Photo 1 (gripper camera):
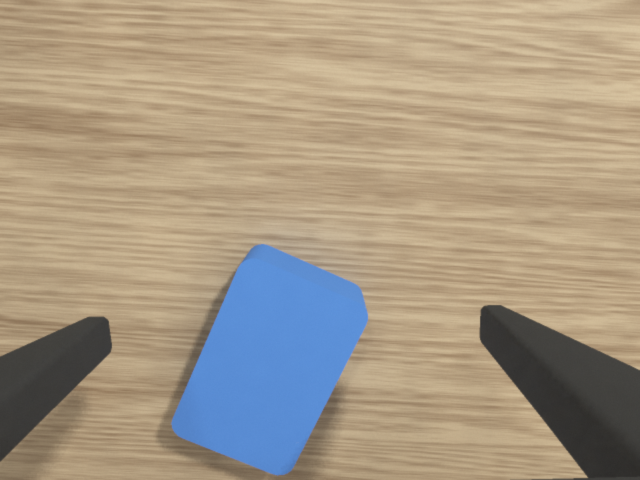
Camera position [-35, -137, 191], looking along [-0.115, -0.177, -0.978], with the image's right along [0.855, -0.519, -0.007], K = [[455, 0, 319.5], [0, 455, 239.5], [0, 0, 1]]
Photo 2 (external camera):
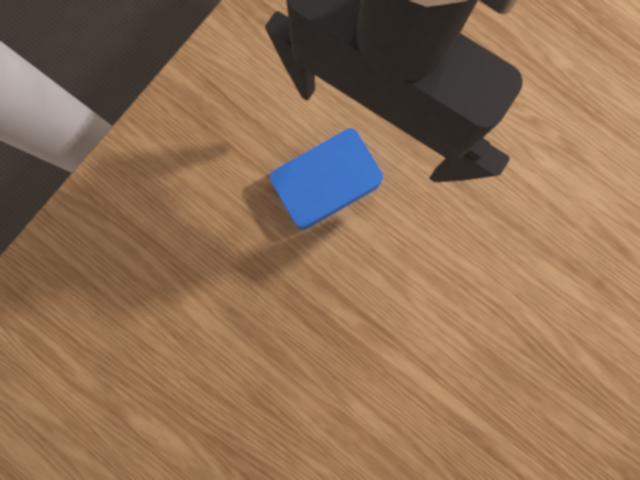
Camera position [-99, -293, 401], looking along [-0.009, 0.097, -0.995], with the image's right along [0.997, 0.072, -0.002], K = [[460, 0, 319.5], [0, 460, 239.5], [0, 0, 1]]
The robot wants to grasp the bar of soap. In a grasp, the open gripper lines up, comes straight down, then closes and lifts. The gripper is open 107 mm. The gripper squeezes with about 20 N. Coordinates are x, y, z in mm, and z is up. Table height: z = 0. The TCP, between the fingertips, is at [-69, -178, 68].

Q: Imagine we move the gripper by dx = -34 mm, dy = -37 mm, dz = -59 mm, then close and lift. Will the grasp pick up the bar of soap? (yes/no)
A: yes

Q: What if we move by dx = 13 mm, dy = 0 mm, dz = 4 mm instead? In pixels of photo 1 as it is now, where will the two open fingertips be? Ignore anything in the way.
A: [140, 317] and [525, 306]

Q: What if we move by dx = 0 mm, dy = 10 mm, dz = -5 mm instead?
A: [98, 301] and [459, 290]

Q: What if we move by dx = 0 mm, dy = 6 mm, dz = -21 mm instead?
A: [128, 293] and [449, 283]
